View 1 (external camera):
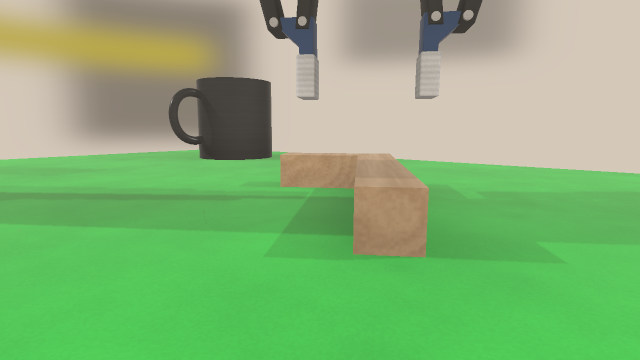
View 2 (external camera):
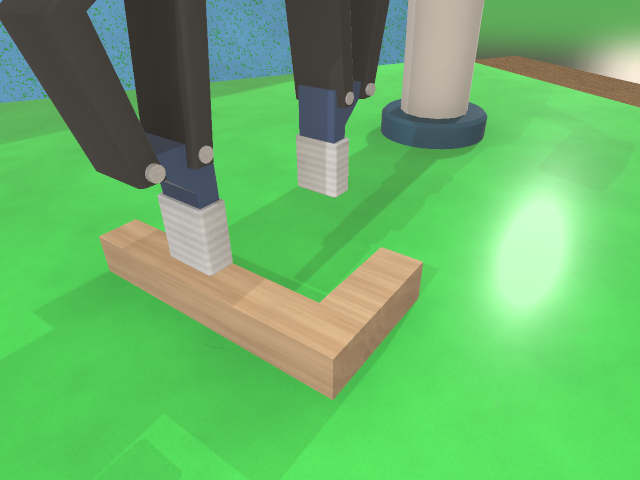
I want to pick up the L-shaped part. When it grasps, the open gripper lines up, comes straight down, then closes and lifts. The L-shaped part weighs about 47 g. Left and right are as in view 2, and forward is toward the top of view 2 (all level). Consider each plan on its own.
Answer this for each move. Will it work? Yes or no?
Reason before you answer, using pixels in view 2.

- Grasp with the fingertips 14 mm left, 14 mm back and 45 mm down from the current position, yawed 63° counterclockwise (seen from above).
Open fingertips: (220, 297) and (262, 387)
Their height above the table: 9 mm
Way in: a finger hits the L-shaped part at (236, 270).
Answer: No

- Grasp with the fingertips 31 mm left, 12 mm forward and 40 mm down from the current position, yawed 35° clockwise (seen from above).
Open fingertips: (141, 301) and (268, 276)
Their height above the table: 13 mm
Way in: clear.
The fingers overlap it by 7 mm from their tips.
Width at the pads: 38 mm
Once gripped, the pads press on it head-on.
Weight: about 47 g
Center of mass: (256, 294), 19 mm horizontally from the middle of where it's gripped
The pads can hold that.
Answer: Yes

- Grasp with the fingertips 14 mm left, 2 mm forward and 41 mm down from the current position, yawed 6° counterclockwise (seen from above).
Open fingertips: (196, 344) and (280, 271)
Their height above the table: 12 mm
Way in: clear.
The fingers overlap it by 8 mm from their tips.
Width at the pads: 21 mm
Once gripped, the pads press on it head-on.
Weight: about 47 g
Center of mass: (256, 294), 9 mm horizontally from the middle of where it's gripped
The pads can hold that.
Answer: Yes
